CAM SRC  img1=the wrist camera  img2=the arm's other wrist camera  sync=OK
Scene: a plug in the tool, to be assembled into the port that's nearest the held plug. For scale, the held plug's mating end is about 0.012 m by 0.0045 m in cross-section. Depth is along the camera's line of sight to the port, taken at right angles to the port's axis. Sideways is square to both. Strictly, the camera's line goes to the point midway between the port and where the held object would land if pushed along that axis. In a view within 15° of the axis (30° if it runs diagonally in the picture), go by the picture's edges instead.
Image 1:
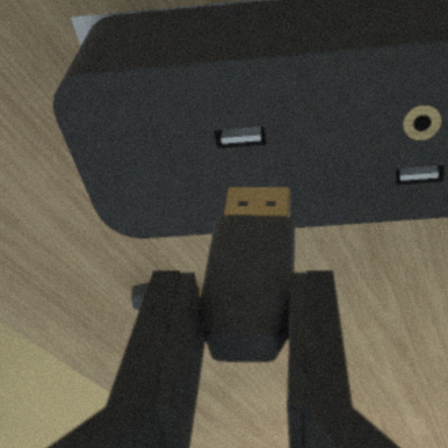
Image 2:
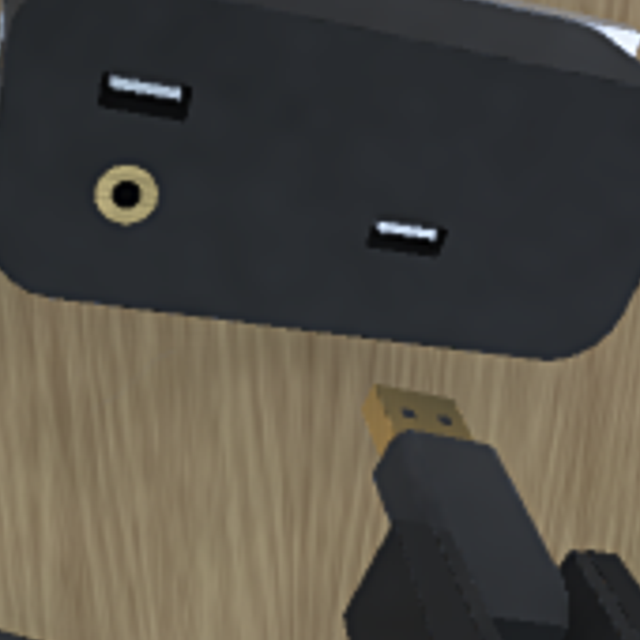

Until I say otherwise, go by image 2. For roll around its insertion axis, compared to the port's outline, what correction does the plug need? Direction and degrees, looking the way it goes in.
Counterclockwise 5°
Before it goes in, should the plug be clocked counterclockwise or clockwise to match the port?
counterclockwise
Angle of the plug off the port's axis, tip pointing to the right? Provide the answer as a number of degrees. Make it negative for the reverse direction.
1
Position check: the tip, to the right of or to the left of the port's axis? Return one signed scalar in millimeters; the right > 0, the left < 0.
-10.9
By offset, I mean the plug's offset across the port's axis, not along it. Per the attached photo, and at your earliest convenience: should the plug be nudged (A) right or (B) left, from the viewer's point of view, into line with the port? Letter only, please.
A
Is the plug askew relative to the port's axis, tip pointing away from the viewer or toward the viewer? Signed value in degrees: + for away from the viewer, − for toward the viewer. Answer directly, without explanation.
-1
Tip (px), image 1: (259, 196)
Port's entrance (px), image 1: (240, 137)
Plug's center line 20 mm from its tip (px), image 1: (252, 261)
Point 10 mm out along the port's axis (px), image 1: (236, 160)
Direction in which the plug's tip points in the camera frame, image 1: [0.01, -0.74, 0.67]
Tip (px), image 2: (406, 403)
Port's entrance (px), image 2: (406, 238)
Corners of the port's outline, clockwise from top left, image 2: (374, 217), (449, 229), (437, 258), (364, 246)
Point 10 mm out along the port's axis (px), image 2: (425, 269)
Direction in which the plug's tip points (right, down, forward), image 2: [-0.14, -0.64, 0.75]
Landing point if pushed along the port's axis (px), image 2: (344, 272)
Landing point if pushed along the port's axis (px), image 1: (268, 106)
